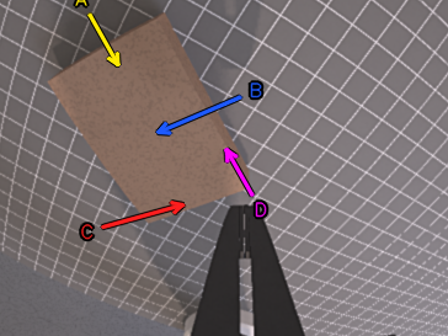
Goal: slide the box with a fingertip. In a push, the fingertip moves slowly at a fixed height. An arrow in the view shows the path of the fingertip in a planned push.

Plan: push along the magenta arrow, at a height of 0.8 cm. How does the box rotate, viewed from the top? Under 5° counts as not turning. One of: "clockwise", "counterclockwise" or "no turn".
counterclockwise
